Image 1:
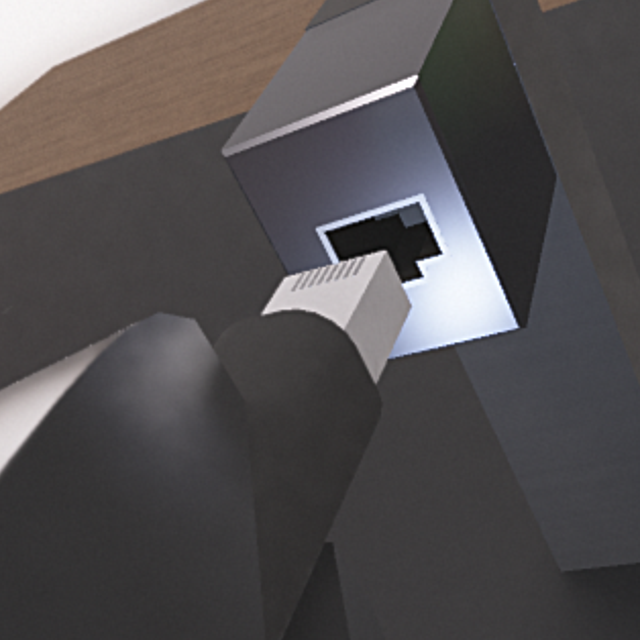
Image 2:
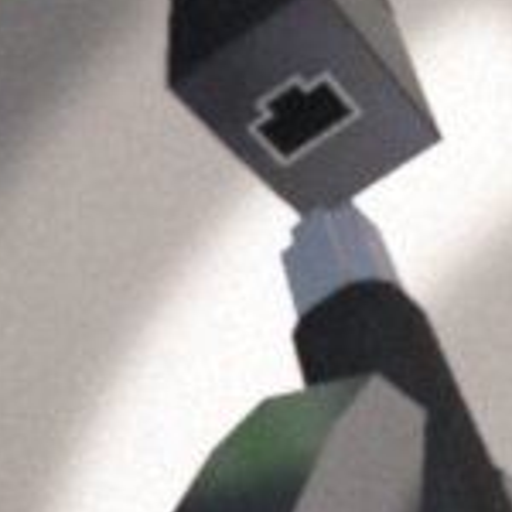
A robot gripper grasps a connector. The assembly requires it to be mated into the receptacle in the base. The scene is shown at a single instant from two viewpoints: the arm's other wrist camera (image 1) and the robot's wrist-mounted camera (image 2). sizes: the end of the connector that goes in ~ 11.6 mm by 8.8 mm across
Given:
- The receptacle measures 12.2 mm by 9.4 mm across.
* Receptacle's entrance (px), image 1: (382, 242)
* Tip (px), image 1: (348, 290)
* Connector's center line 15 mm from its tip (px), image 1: (300, 377)
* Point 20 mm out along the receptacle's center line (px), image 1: (341, 341)
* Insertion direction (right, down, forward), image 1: [0.32, -0.61, 0.72]
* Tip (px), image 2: (329, 239)
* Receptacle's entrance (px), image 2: (304, 120)
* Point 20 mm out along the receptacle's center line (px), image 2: (325, 216)
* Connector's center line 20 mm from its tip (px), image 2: (370, 359)
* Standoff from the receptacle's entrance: 18.4 mm
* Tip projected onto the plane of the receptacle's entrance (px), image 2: (309, 150)
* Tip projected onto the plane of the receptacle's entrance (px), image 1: (386, 202)
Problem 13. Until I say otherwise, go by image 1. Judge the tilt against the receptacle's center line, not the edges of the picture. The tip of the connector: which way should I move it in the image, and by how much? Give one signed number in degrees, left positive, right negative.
3°
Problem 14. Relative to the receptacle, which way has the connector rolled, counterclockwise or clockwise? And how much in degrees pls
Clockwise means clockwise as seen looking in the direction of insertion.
0°
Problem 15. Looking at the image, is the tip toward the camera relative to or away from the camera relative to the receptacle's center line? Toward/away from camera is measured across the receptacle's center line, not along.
Toward
